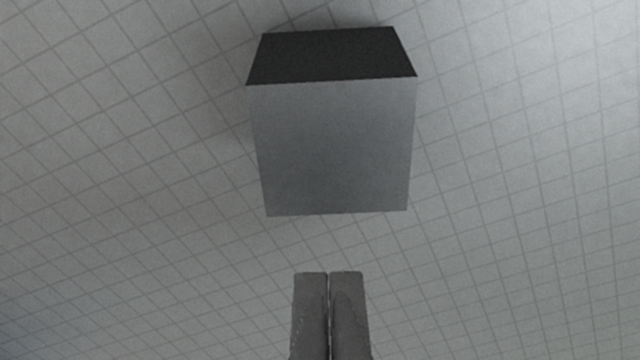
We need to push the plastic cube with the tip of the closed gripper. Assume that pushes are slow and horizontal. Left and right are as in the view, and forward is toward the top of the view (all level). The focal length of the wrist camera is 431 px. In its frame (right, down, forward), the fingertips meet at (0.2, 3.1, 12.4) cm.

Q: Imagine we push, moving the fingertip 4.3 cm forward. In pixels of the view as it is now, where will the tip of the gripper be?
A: (332, 162)

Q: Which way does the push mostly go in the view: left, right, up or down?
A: up

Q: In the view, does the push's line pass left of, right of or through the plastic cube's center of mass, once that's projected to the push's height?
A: Through it

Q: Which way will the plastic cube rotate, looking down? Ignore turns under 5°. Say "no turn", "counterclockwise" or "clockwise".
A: no turn
